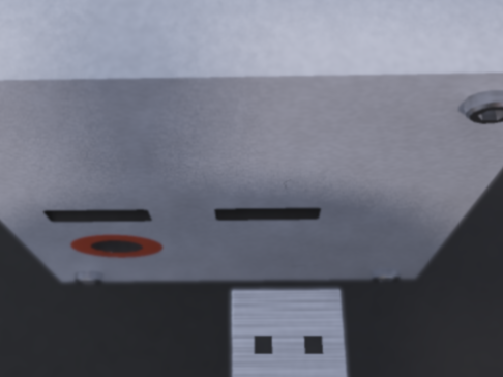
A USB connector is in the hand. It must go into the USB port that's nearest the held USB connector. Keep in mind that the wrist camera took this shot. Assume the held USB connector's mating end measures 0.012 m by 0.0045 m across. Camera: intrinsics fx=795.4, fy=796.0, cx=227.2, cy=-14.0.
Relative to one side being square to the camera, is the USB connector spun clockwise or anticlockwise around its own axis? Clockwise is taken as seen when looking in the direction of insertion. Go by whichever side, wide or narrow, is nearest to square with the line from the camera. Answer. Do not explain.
Clockwise
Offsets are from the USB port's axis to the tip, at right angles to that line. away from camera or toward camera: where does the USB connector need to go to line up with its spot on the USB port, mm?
away from camera, 2.7 mm
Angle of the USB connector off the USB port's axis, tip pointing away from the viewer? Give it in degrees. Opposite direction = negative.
+1
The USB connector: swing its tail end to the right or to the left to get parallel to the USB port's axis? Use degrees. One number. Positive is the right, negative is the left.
0
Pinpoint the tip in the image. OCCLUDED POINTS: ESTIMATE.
[284, 292]
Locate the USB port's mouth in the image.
[267, 214]
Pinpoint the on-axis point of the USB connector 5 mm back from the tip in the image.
[286, 341]
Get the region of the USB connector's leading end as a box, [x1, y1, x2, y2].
[230, 287, 340, 297]
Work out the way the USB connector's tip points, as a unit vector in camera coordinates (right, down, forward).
[-0.01, -0.84, 0.54]
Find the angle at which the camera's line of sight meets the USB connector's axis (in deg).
78 degrees
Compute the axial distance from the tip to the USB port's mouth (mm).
9.5 mm
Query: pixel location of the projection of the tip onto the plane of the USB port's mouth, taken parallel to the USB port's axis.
[281, 207]
